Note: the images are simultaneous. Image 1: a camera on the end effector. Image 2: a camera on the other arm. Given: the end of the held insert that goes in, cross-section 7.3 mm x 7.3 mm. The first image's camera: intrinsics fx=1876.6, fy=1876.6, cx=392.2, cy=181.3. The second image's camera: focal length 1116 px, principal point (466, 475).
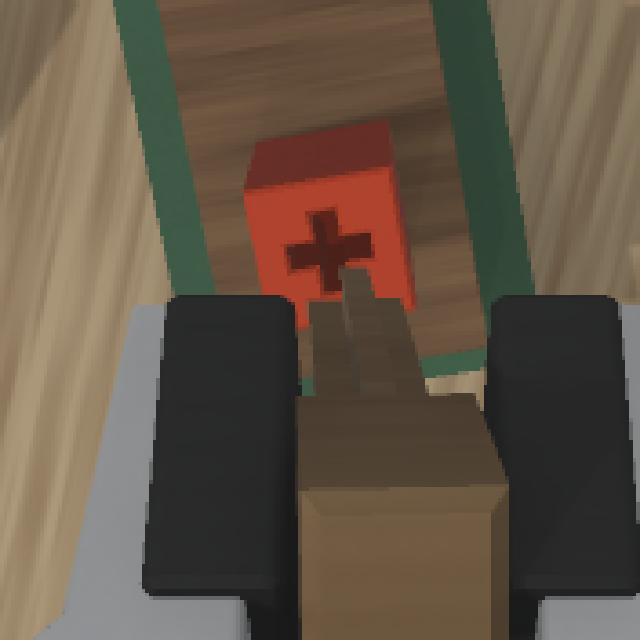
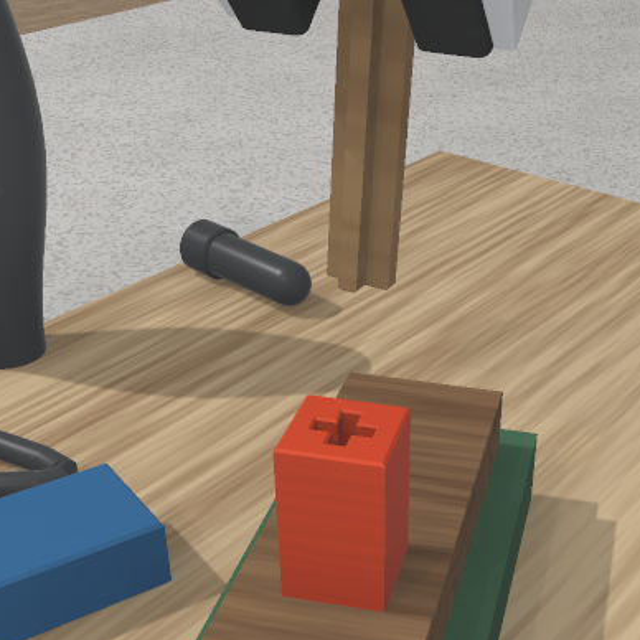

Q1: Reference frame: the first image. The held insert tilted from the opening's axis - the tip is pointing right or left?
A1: Left
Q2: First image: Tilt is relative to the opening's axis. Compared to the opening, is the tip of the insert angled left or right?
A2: Left.
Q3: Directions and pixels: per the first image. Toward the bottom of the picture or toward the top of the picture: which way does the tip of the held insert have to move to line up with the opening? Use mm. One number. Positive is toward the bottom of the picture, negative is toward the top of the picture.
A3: 0.3
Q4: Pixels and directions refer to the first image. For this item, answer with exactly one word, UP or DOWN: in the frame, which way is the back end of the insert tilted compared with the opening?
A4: UP
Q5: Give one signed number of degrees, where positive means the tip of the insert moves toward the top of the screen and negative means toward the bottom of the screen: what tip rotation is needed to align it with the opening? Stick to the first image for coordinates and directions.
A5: 3
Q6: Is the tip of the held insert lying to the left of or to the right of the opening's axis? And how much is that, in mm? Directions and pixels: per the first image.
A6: Right, 2.2 mm
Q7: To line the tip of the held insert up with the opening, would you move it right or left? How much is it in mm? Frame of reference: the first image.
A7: Left, 2.2 mm
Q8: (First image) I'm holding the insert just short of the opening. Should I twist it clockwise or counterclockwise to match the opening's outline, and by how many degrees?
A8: Counterclockwise, 10 degrees.
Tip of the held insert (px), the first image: (354, 311)
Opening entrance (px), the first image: (330, 252)
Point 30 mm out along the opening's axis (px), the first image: (323, 358)
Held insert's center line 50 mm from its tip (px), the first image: (396, 539)
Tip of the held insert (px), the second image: (360, 280)
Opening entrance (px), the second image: (344, 427)
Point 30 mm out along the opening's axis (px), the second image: (339, 183)
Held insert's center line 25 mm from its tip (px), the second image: (375, 42)
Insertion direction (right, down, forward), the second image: [-0.05, 0.83, 0.56]
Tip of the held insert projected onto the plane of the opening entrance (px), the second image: (362, 429)
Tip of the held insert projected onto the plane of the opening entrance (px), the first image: (355, 248)
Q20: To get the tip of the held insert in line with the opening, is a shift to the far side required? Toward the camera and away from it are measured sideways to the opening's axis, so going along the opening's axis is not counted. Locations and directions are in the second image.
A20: Yes
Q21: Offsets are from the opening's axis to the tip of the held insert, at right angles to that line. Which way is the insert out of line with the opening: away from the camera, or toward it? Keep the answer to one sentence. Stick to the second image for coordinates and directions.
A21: It is out of line toward the camera.
